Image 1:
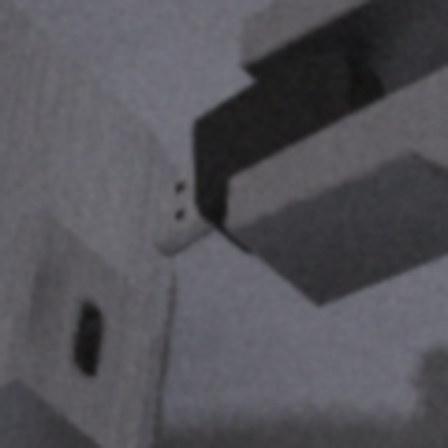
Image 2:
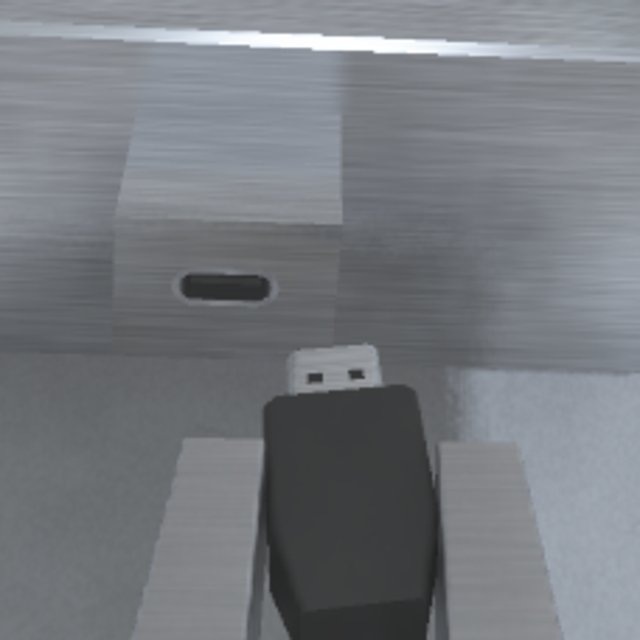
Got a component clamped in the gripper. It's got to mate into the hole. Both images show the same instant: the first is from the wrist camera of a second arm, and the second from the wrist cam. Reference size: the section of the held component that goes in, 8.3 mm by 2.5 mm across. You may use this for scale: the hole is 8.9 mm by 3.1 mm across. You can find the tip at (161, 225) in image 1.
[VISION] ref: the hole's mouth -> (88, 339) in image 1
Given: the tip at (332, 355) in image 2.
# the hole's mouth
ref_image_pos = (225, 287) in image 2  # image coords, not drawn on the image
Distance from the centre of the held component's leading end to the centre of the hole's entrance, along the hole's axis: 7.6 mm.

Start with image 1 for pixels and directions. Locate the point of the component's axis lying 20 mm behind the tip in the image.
(330, 120)
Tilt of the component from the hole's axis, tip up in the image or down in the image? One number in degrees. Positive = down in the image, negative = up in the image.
3
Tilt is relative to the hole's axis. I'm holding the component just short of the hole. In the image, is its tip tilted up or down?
Down
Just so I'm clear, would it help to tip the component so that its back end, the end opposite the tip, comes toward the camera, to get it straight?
Yes
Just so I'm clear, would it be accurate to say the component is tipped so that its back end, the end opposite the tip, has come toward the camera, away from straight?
No
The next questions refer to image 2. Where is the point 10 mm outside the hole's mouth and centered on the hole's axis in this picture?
(216, 375)
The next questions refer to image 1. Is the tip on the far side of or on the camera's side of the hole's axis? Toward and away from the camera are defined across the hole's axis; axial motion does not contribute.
far side
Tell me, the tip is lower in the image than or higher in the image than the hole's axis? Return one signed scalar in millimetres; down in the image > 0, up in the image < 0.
-6.0
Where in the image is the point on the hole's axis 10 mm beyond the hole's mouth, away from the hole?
(172, 294)
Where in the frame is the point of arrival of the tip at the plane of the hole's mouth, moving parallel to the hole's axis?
(99, 259)
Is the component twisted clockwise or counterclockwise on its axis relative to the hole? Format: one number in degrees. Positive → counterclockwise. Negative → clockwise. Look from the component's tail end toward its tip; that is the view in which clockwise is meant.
3
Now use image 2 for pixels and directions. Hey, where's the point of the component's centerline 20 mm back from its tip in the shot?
(356, 575)
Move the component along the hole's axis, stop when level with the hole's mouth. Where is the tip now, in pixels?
(332, 290)
